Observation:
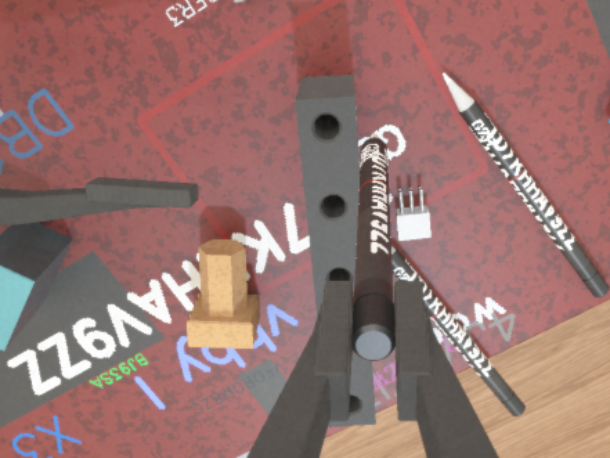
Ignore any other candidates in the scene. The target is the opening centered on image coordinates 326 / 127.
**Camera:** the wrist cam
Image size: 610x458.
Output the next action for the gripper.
Tilt the grasped pen's tail end 2° to the right and 4° toward the top of the picture, pivoting on its leading end. Move the grasped pen 19.2 mm to the left and 0.9 mm toward the bottom of the picture. Then guide it straight in.
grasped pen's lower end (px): [374, 133]
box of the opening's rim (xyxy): [313, 114, 339, 140]
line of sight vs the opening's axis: 14°
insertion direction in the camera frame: [-0.04, -0.45, 0.89]
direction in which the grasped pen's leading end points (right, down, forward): [0.00, -0.51, 0.86]

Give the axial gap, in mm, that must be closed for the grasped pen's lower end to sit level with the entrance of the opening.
Hard to tell from nearly end-on: about 0 to 20 mm. A side view would help.
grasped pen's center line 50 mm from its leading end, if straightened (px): [379, 171]
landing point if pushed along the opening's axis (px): [373, 125]
